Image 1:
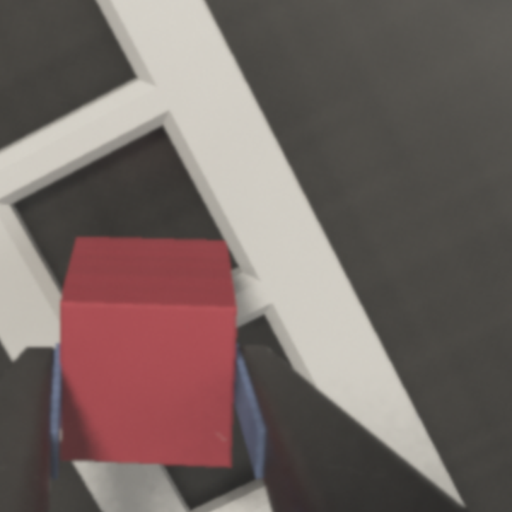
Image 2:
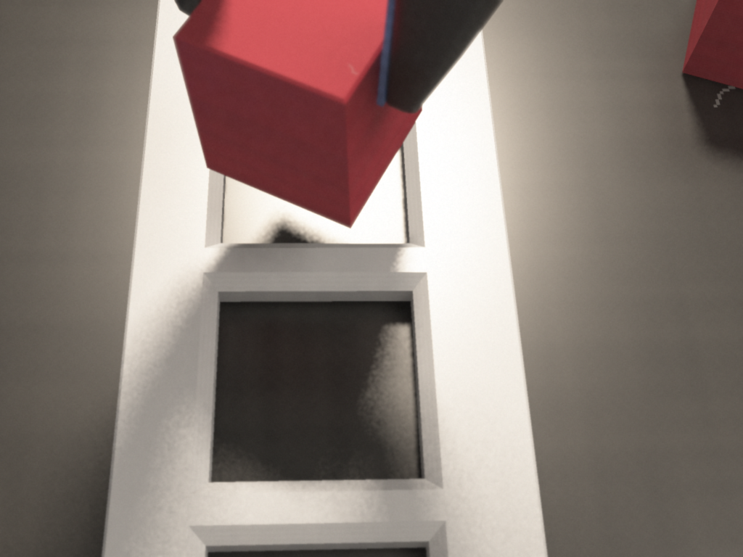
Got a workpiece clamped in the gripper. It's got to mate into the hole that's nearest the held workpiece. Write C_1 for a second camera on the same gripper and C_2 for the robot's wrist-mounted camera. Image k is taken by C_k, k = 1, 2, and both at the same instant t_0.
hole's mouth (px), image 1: [126, 242]
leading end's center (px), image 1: [150, 307]
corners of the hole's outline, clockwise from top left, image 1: [7, 208], [163, 126], [244, 276], [91, 353]
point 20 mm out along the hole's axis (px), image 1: [129, 286]
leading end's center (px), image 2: [316, 140]
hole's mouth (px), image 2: [315, 158]
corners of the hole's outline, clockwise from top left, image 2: [226, 87], [401, 88], [411, 236], [219, 236]
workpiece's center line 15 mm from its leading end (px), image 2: [310, 65]
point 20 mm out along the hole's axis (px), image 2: [316, 69]
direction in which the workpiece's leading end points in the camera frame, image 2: [0.00, 0.49, 0.87]
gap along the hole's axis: 13.1 mm
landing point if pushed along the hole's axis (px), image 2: [316, 194]
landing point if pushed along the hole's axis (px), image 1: [146, 277]
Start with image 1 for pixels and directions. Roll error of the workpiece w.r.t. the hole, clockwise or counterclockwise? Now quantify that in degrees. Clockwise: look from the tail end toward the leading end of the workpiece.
clockwise, 29°
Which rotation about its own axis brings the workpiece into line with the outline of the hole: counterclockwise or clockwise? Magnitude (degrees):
counterclockwise, 29°
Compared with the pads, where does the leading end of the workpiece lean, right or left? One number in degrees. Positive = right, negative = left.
5
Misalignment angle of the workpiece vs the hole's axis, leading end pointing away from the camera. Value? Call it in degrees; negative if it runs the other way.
-1
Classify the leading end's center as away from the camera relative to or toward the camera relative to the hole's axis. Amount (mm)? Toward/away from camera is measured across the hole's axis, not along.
away, 6.1 mm
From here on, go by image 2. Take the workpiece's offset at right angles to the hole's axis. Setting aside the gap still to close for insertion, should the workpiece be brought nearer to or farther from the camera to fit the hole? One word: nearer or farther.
farther
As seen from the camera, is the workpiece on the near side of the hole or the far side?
near
